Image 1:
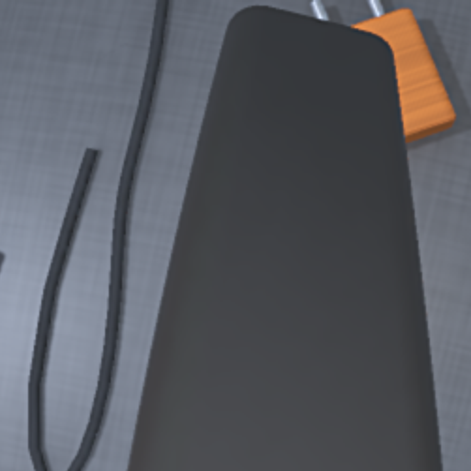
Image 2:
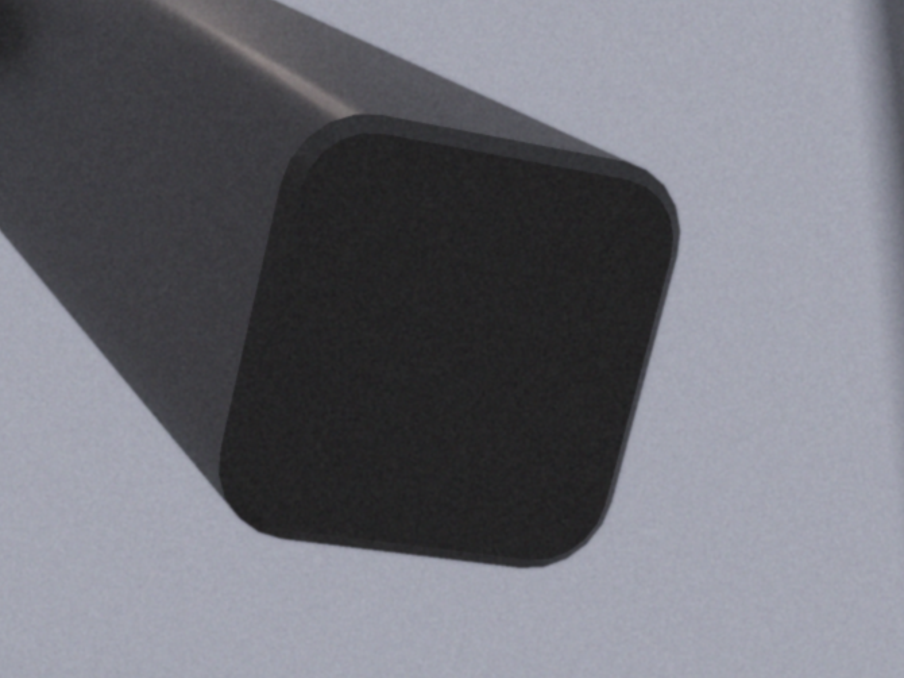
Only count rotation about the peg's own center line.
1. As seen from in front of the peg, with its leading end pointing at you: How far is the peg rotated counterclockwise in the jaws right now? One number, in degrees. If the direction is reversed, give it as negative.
16

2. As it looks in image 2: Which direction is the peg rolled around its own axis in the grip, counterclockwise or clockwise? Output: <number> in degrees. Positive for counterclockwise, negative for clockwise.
16

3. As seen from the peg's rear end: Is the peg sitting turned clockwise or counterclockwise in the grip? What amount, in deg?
Clockwise, 16 degrees
